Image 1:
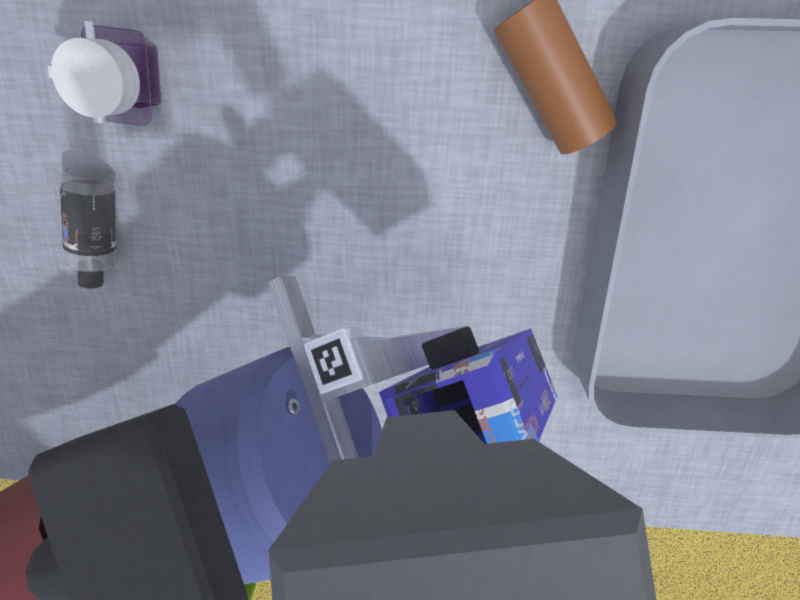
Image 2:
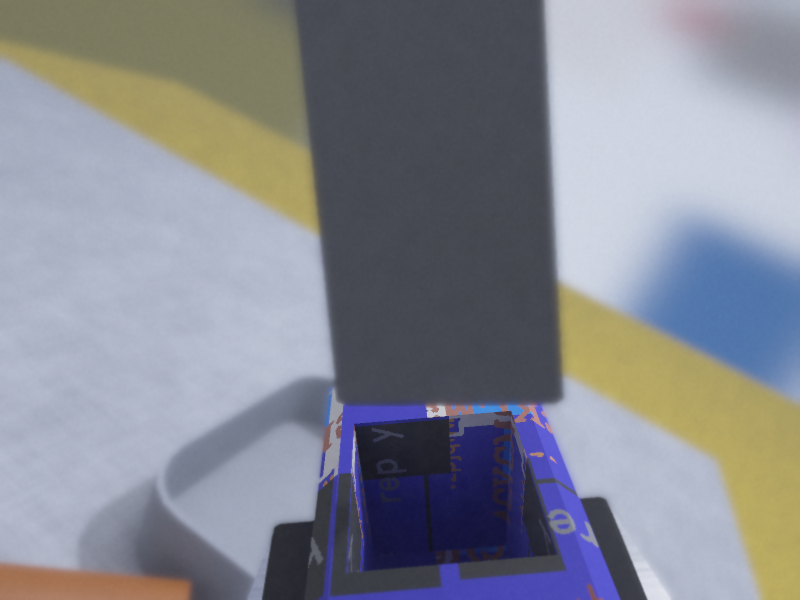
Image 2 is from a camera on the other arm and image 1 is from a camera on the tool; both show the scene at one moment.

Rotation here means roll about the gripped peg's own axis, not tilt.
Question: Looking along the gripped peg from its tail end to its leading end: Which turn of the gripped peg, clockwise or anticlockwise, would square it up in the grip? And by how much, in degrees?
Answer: Clockwise, 2 deg
